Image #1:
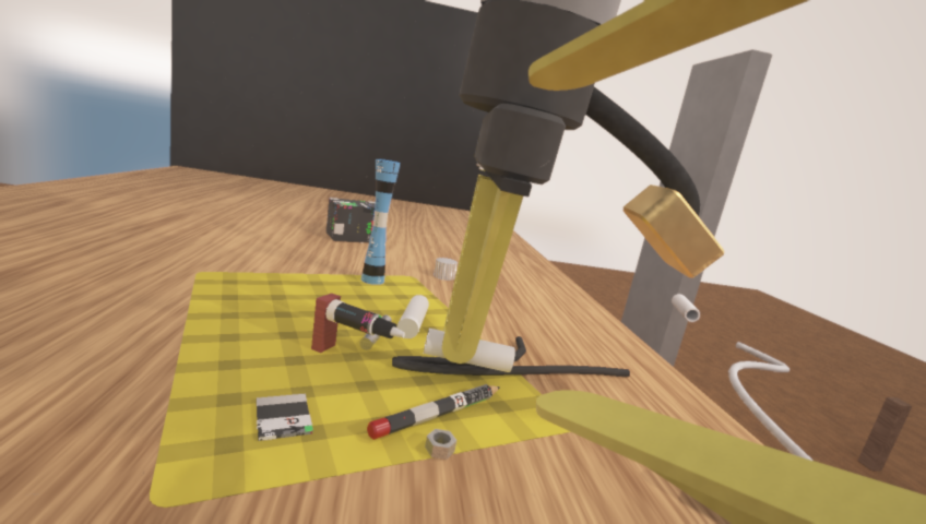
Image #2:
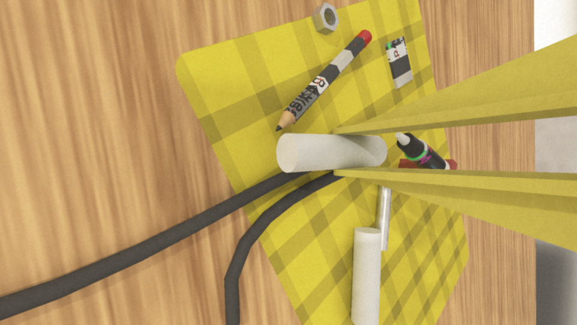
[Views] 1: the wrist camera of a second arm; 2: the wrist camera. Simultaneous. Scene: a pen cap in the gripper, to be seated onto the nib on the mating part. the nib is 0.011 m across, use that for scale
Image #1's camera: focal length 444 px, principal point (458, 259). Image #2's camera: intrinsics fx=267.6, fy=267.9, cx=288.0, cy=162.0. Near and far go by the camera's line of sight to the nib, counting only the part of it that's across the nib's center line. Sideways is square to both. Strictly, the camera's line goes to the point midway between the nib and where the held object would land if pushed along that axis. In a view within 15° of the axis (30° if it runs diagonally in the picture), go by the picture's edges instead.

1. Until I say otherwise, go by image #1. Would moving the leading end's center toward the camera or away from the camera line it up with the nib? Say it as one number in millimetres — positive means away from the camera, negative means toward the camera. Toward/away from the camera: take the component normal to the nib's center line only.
-14.3
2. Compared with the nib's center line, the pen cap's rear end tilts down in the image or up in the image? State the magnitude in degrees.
Up, 7°
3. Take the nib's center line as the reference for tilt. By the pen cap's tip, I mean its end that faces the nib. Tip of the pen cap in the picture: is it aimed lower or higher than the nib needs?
lower
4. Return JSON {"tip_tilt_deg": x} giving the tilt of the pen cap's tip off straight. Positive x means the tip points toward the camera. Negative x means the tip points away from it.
{"tip_tilt_deg": 23}
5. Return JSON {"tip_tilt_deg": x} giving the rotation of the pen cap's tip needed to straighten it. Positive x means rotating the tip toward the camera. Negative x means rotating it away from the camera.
{"tip_tilt_deg": -23}
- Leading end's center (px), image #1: (426, 340)
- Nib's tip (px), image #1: (403, 335)
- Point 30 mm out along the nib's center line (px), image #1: (447, 350)
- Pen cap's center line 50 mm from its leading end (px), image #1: (502, 357)
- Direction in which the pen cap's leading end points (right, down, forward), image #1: [-0.97, -0.23, -0.06]
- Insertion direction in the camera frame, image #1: [-0.90, -0.25, 0.35]
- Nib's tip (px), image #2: (398, 134)
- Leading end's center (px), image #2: (374, 151)
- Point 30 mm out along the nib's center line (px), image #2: (367, 108)
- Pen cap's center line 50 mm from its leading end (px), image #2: (297, 152)
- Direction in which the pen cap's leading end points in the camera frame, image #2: [0.83, -0.04, 0.56]
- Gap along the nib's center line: 9.4 mm
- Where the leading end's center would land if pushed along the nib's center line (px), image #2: (383, 157)
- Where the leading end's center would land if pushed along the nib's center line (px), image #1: (413, 336)
